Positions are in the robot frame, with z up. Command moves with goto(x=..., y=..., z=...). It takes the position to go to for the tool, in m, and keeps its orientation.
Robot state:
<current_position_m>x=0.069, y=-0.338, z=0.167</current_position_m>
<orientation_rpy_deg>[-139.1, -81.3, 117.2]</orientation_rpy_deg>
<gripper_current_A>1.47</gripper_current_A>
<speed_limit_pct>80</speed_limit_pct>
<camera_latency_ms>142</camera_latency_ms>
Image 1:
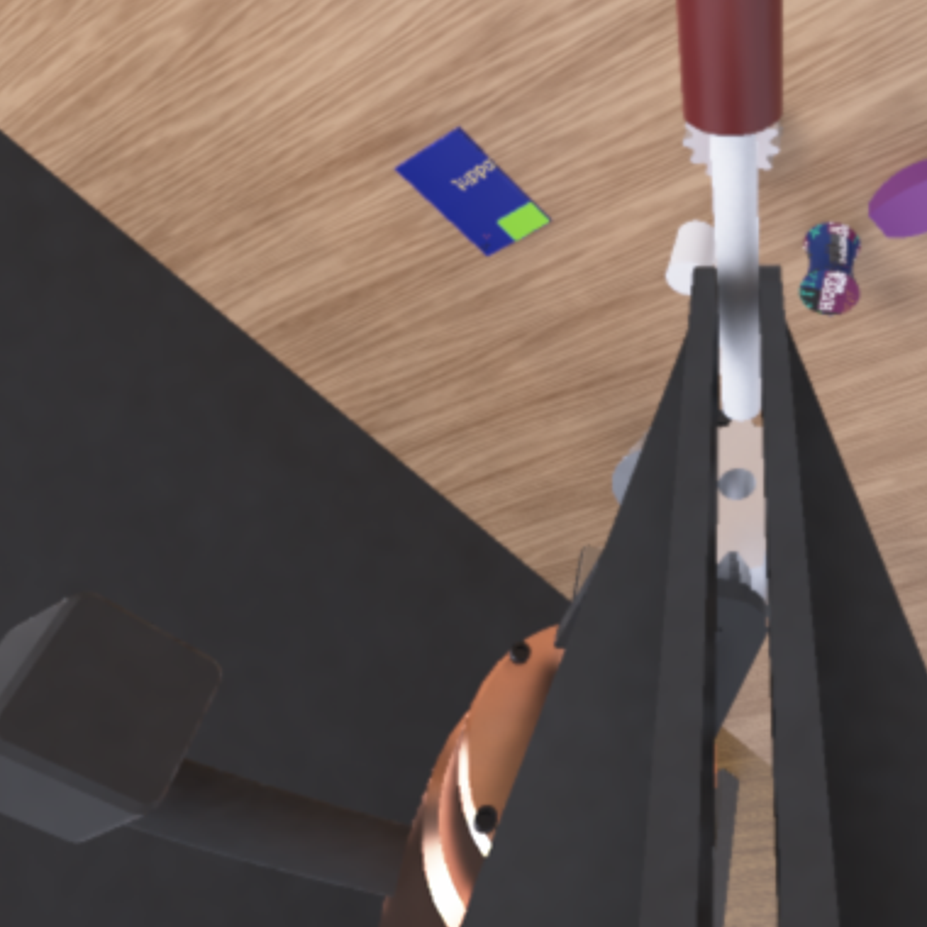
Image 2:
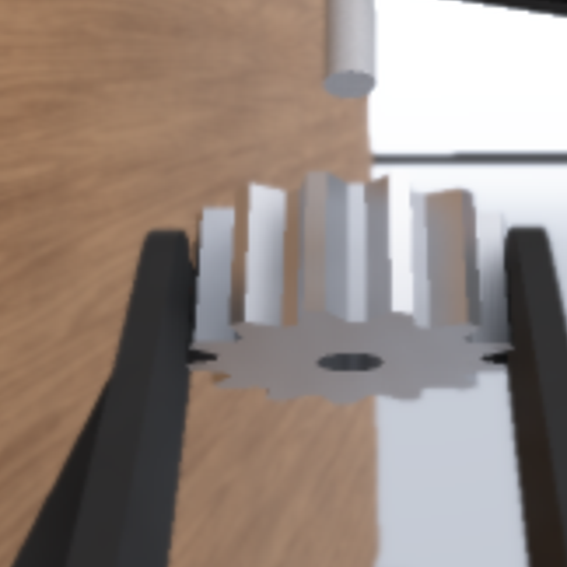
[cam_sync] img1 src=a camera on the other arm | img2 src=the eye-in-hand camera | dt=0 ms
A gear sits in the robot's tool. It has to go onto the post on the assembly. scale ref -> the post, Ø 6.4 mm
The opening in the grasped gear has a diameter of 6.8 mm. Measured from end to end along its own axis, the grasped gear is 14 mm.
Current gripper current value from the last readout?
1.47 A
